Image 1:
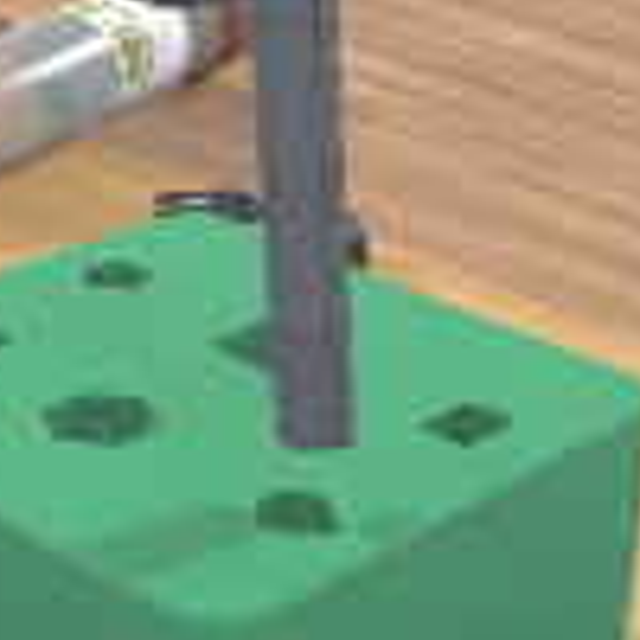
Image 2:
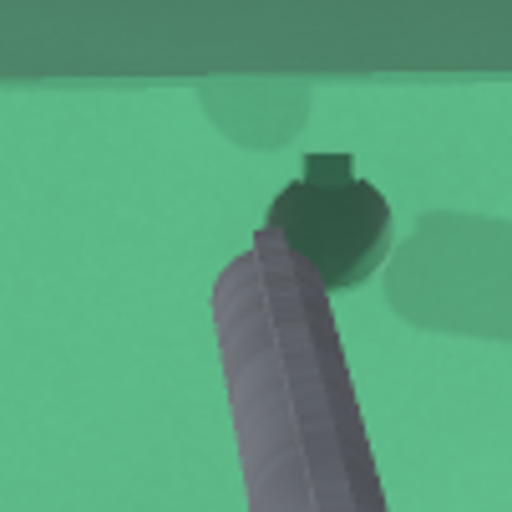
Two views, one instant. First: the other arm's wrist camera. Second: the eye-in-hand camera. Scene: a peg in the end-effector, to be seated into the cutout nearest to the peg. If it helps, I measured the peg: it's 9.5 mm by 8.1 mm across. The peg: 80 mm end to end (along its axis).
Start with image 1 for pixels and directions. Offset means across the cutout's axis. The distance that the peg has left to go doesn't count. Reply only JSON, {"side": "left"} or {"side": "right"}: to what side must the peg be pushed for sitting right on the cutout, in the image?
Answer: {"side": "left"}
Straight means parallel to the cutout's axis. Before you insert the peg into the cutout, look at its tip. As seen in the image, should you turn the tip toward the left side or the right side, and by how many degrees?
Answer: The left side, 5.0 degrees
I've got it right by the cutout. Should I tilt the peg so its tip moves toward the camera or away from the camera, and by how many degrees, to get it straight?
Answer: Tip toward the camera, 5.1°
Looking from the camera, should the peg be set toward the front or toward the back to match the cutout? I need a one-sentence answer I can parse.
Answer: It should be set toward the front.
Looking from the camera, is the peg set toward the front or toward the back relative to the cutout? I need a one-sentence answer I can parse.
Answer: It is set toward the back.
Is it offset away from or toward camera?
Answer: Away
